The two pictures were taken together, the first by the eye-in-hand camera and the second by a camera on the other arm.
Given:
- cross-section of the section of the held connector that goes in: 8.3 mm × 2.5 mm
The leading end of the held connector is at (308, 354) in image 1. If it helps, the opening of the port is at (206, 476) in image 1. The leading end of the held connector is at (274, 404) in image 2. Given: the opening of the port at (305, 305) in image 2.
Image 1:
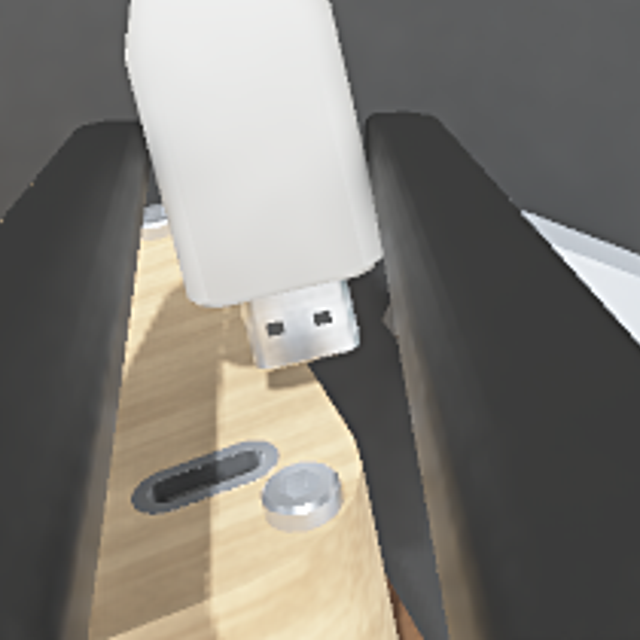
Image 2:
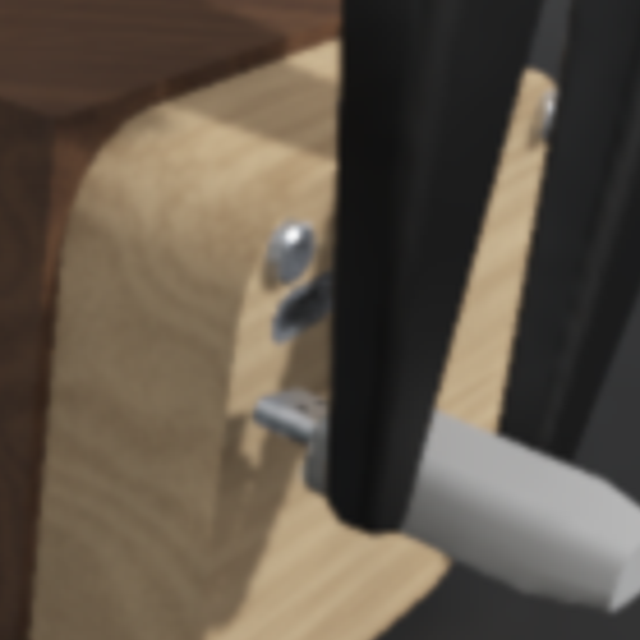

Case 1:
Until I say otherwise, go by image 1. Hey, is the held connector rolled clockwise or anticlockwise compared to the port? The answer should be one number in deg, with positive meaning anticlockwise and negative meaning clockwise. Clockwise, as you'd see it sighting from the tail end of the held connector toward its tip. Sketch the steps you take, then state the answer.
Across its tip, its midline runs from (255, 366) to (360, 342)
Matched to the port, that would run from (257, 373) to (357, 335)
So it's rolled about 15° clockwise
Answer: -15
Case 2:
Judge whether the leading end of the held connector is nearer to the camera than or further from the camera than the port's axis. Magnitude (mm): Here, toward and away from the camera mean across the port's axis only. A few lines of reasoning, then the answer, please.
Image 1: tip at (308, 354), port at (206, 476)
Image 2: tip at (274, 404), port at (305, 305)
Let g be the gap along the axis, d the offset away from image 1's camera, and s the offset to the right in image 1
s ≈ 9.3 mm
In image 1 it looks 6.2 mm out along the axis: 0.84 g + 0.54 d - 0.03 s = 6.2
In image 2 it looks 8.6 mm across the axis (down is positive): 0.94 d + 0.35 s = 8.6
Solving: g = 4.1 mm, d = 5.7 mm
Answer: 5.7 mm further
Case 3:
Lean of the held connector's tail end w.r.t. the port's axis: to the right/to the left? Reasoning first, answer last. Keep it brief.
Tip at (308, 354)
20 mm back along its center line: (248, 111)
If it were straight, that would be at (256, 111)
The difference has a component of 7.5 px to the left
At about 13.63 px/mm, that's 7.5 / 13.63 = 0.6 mm
Its tail end leans asin(0.6 / 20) = 2° that way, so its tip points to the right
Answer: Left
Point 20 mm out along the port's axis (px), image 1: (146, 222)
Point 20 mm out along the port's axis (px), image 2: (510, 388)
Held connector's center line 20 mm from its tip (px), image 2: (490, 501)
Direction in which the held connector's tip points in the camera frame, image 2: [-0.80, -0.34, 0.49]
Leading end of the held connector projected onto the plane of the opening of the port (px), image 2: (235, 387)
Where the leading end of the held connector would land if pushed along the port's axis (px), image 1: (318, 401)
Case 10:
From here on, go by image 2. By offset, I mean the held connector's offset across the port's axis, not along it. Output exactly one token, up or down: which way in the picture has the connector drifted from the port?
down
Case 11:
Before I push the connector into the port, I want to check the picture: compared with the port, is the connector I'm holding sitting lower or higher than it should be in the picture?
lower
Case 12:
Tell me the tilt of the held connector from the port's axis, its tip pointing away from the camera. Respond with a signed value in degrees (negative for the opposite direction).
-2
